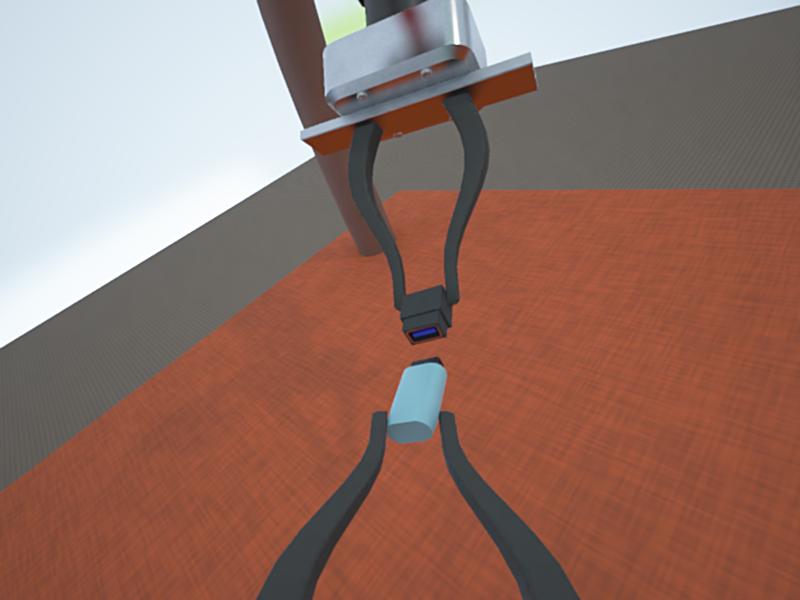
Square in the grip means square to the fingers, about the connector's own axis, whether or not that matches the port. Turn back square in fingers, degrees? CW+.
+25.5°
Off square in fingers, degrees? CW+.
-25.5°
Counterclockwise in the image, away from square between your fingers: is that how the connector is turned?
Yes
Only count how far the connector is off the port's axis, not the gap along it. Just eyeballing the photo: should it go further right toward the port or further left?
It should go further left.
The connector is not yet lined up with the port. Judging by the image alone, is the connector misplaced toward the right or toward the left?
Toward the right
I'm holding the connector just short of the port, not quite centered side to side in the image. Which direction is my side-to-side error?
Rightward.
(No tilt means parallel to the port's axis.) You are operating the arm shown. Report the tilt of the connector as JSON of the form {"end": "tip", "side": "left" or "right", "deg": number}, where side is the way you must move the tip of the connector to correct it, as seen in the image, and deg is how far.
{"end": "tip", "side": "left", "deg": 6.7}
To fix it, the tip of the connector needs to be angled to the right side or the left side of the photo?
It needs to be angled to the left side.
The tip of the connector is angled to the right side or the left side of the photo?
It is angled to the right side.
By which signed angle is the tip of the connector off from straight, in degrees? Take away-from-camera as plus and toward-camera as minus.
+8.0°
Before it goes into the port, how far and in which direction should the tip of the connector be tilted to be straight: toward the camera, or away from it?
8.0° toward the camera
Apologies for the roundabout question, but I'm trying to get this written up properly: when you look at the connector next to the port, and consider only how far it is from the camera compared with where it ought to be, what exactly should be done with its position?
Move it closer to the camera
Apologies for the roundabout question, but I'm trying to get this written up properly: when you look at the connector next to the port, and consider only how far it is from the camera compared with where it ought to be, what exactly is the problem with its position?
It's too far from the camera
